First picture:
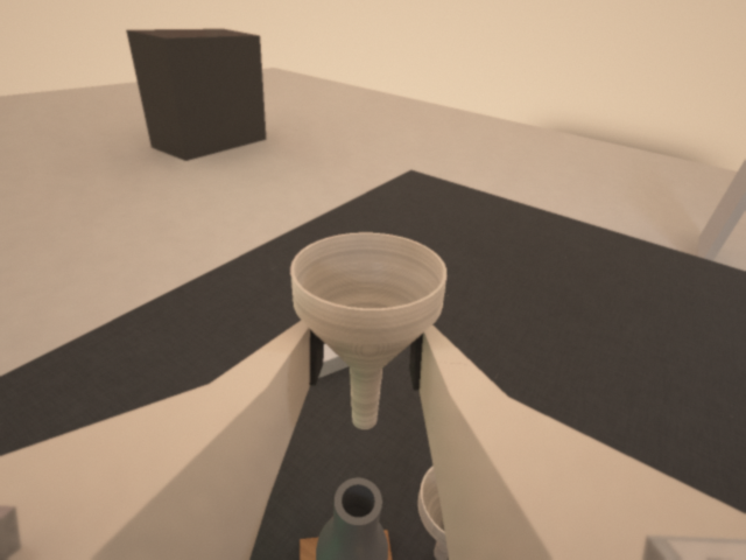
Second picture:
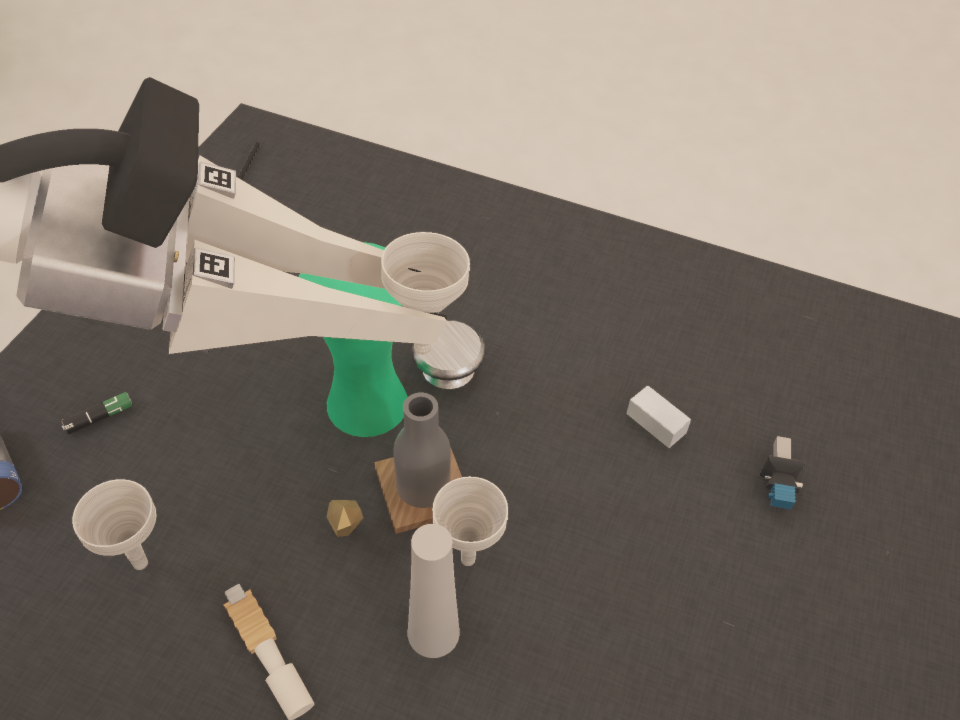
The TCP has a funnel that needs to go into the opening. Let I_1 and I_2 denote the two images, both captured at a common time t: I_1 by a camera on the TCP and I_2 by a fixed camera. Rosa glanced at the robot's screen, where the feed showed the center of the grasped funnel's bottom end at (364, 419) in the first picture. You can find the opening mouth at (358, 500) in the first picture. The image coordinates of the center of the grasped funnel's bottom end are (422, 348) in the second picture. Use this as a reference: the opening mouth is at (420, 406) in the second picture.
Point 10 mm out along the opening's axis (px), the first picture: (359, 487)
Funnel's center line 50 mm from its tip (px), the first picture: (368, 301)
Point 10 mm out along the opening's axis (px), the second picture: (420, 396)
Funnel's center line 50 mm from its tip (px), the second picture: (425, 278)
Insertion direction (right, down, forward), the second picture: [-0.03, 0.62, 0.78]
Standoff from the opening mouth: 50.1 mm
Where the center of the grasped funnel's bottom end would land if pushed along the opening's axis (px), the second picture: (423, 404)
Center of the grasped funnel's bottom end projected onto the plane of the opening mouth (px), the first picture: (356, 495)
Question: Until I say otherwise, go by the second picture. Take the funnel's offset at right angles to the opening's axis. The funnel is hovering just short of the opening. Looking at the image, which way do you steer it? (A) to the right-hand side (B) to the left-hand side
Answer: B
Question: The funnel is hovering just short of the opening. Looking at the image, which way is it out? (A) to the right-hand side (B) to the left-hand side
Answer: A
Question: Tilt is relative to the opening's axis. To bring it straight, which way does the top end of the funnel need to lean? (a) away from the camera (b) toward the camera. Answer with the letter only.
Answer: b
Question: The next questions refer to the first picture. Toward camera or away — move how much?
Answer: 1.9 mm toward the camera.
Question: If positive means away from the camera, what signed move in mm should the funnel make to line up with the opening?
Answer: -1.9 mm
